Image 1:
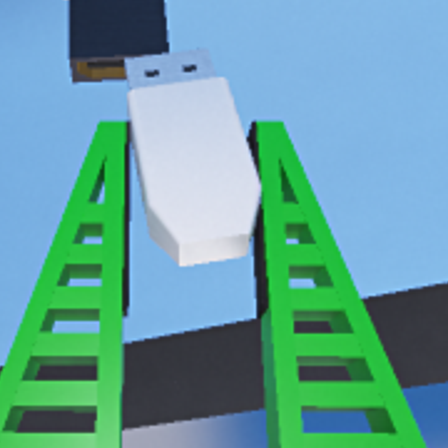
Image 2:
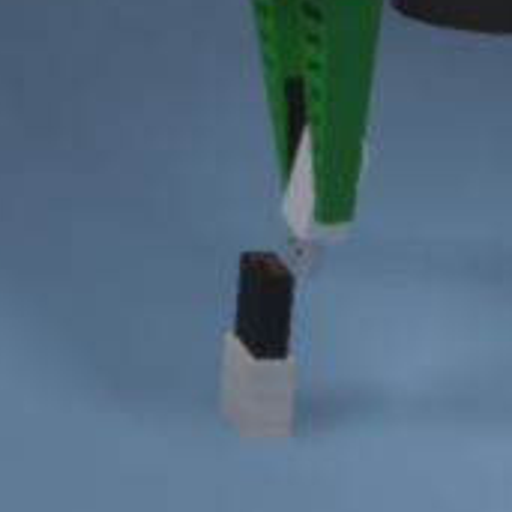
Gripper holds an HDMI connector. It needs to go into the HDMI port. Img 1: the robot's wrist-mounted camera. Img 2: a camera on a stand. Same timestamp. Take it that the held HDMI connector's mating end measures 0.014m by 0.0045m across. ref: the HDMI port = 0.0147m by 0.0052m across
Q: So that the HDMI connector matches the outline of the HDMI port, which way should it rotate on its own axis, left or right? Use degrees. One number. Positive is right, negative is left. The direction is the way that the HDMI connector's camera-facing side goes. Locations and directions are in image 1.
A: 0

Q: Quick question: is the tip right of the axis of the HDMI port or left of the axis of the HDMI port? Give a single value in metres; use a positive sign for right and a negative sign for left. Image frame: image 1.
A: +0.008

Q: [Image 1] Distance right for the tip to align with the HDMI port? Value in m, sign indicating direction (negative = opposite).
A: -0.008

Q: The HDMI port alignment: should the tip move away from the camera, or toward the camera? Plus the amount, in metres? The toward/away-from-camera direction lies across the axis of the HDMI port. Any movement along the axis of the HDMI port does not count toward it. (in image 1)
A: away, 0.005 m

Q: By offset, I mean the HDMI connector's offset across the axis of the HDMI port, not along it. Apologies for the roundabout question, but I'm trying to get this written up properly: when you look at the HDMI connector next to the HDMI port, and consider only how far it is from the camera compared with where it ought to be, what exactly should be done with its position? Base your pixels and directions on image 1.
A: Move it farther from the camera

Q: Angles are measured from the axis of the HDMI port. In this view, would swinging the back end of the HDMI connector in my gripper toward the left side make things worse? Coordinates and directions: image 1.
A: No

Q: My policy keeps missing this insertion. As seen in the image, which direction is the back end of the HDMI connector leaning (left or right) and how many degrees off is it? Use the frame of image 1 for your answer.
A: Right, 6 degrees

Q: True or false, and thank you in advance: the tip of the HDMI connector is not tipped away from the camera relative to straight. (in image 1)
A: False
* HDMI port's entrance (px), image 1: [120, 68]
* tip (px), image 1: [166, 61]
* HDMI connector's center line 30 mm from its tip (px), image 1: [204, 213]
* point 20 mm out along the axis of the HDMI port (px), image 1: [125, 173]
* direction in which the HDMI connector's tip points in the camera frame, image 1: [-0.17, -0.73, 0.67]
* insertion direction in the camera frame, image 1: [-0.06, -0.84, 0.54]
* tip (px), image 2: [299, 265]
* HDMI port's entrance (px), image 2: [267, 263]
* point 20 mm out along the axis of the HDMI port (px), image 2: [274, 179]
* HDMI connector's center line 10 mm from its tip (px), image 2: [311, 224]
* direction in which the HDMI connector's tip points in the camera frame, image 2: [-0.22, 0.90, 0.38]
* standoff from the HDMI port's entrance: 0.002 m
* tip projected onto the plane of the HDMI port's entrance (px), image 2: [298, 275]
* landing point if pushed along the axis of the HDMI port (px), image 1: [165, 50]
